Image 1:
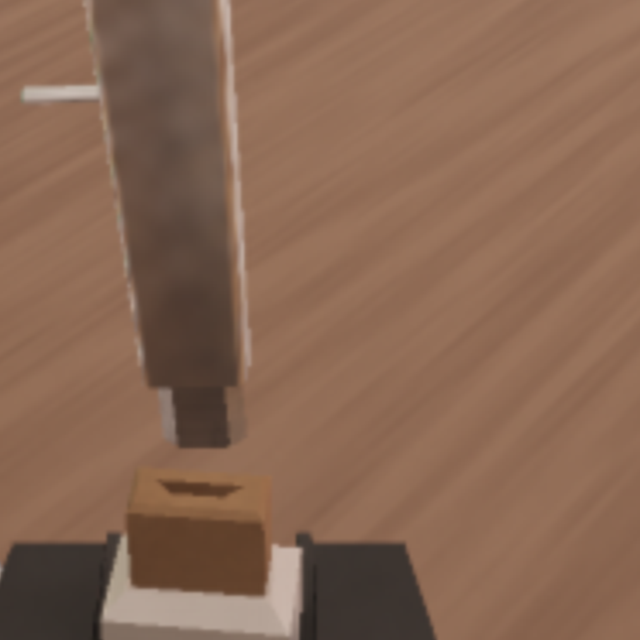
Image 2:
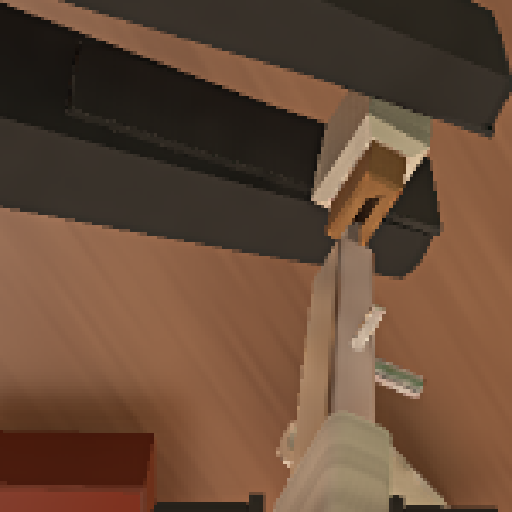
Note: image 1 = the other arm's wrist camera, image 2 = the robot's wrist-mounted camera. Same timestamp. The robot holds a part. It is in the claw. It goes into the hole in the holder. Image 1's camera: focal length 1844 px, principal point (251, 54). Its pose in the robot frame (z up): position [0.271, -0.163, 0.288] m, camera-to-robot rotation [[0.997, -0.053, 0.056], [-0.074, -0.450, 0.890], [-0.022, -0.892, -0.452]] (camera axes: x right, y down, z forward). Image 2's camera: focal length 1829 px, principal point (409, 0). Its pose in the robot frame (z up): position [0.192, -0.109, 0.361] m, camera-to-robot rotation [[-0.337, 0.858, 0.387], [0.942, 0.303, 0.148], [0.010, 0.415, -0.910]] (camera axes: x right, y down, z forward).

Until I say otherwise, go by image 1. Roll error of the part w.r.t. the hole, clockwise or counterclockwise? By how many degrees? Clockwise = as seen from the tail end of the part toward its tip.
3° counterclockwise

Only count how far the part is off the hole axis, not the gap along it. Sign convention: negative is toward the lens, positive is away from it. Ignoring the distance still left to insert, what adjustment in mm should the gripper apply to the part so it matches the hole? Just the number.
1

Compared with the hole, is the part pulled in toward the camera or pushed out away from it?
Pulled in

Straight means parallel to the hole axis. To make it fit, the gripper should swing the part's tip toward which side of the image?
Left

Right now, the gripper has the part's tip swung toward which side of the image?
Right

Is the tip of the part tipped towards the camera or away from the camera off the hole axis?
towards
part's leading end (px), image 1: (204, 443)
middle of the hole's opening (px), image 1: (198, 489)
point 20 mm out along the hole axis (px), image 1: (185, 193)
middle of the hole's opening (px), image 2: (363, 213)
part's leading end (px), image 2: (344, 238)
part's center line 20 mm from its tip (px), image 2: (337, 366)
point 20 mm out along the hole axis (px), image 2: (344, 340)
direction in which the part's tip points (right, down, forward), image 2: [-0.01, -0.37, 0.93]
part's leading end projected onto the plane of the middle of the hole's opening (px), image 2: (348, 212)
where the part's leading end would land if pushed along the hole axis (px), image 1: (207, 505)

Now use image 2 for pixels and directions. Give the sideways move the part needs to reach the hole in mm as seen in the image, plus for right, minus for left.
+1 mm

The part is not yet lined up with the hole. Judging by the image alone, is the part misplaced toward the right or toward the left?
Toward the left

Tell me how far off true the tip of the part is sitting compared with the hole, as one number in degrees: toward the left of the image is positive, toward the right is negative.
3°

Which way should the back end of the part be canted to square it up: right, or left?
It should be canted left.
